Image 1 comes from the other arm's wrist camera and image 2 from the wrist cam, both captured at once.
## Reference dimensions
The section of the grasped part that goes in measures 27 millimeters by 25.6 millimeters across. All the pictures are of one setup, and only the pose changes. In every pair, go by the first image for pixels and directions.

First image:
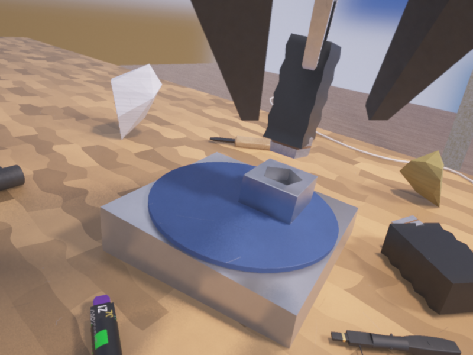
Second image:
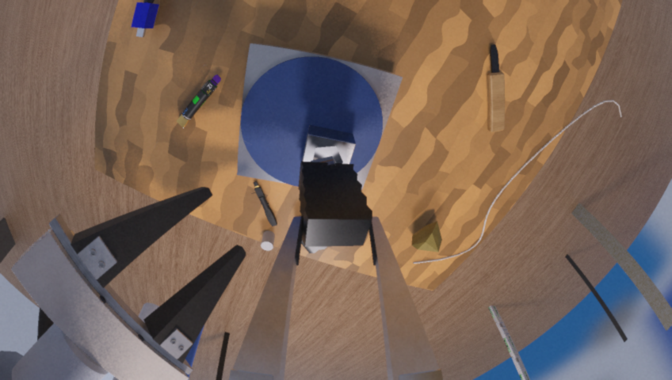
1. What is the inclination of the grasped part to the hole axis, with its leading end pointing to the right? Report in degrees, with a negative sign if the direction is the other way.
-2
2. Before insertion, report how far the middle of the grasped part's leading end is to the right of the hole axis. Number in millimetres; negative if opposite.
-1.0
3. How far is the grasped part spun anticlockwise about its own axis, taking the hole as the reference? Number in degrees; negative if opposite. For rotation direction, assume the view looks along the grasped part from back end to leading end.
5
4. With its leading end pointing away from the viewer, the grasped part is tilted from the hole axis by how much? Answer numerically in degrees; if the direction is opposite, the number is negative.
-6
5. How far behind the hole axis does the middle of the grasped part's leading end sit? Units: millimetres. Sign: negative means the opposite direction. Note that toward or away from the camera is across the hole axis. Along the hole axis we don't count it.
-2.7
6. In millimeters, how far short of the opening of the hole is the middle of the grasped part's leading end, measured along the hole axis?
18.3 mm

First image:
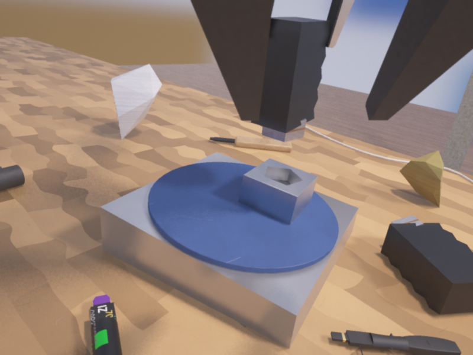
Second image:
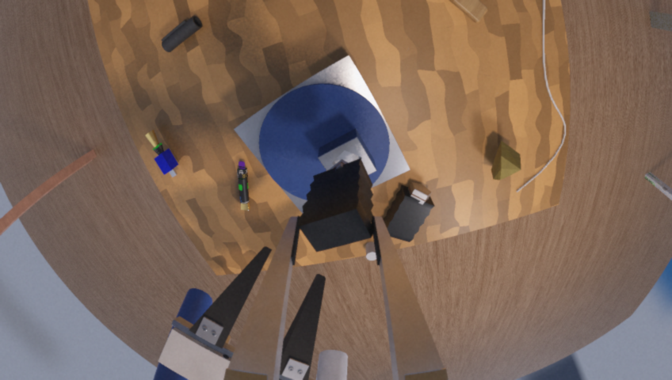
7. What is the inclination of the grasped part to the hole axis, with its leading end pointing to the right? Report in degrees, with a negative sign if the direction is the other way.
5
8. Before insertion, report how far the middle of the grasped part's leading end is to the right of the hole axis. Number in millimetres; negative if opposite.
-6.8
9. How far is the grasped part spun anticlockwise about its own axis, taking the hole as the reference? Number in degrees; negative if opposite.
-5
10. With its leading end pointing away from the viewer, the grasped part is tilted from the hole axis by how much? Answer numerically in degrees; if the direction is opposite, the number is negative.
2
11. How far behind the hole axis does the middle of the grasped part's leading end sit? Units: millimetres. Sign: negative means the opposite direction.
1.9
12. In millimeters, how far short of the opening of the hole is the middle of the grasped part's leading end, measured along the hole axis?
27.4 mm
